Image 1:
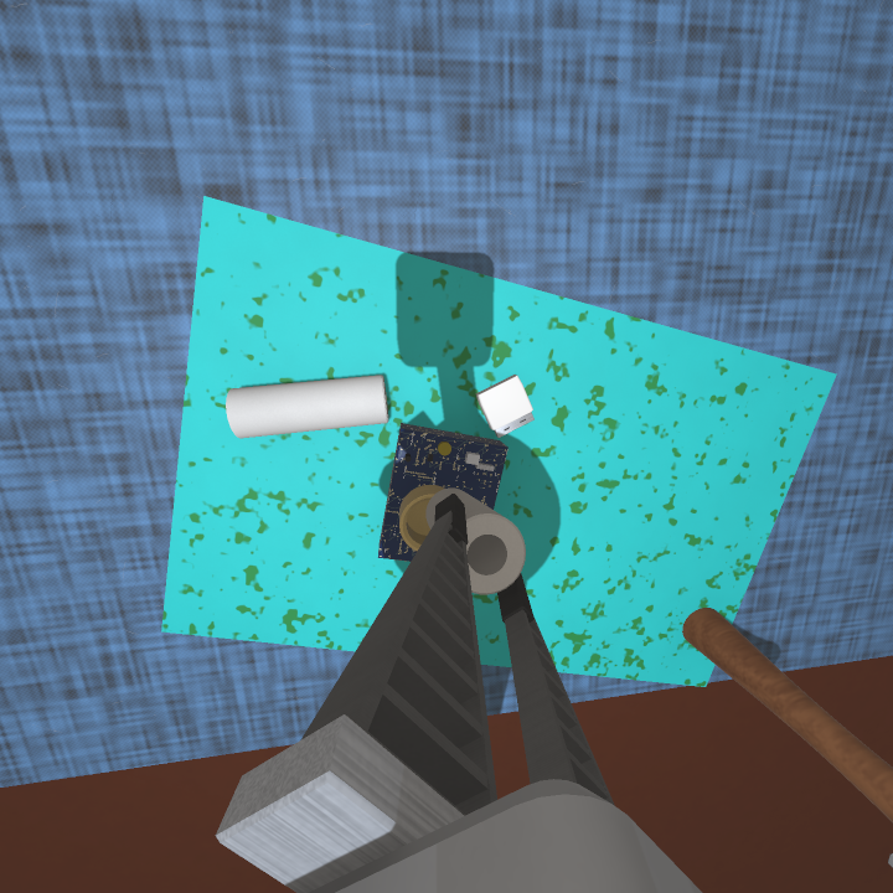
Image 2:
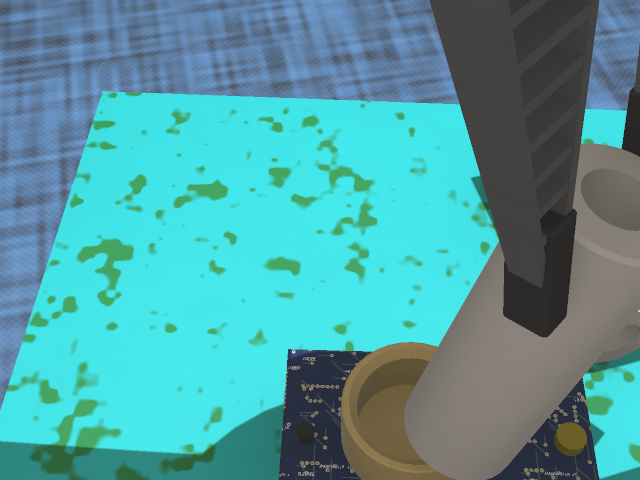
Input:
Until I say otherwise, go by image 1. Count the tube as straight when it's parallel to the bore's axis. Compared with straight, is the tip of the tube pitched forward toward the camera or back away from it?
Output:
The tip is pitched back away from the camera.
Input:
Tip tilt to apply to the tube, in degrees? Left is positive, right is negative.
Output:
-4.0°
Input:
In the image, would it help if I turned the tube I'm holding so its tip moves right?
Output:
Yes
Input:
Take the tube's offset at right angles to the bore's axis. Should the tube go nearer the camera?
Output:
No
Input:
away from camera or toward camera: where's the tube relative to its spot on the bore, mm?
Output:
toward camera, 5.5 mm
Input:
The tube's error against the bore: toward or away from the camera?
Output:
Toward
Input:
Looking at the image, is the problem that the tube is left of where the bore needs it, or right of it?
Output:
It's right of it.
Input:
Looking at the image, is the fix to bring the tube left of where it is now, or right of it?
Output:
The fix is to bring it left.
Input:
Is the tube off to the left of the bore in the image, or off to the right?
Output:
It's off to the right.
